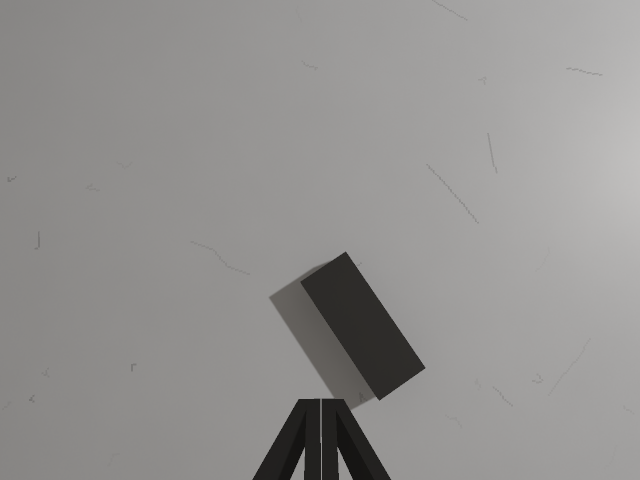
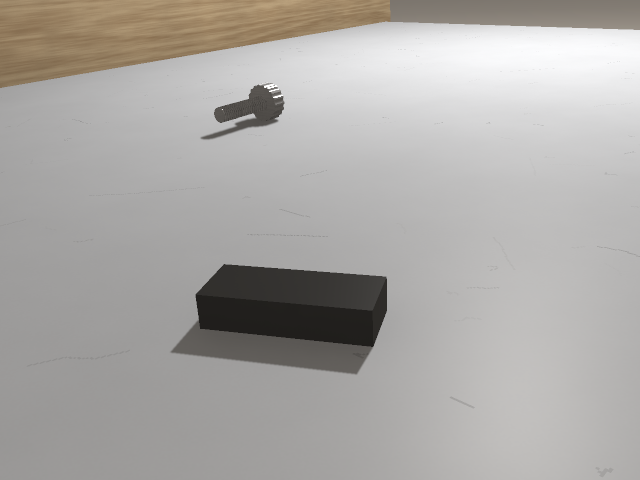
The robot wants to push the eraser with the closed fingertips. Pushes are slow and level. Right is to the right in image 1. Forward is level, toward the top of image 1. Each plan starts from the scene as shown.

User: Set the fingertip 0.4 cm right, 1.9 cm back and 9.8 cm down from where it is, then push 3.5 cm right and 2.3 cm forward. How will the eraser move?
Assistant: It slides, and turns counterclockwise by about 40° (seen from above).

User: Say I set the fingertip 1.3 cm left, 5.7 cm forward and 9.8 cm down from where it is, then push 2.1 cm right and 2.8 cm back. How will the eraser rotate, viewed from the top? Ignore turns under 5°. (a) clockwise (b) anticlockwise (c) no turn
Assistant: c

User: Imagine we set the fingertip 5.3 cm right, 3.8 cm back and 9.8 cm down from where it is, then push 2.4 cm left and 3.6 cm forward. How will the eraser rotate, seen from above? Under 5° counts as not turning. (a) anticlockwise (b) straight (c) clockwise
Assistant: b
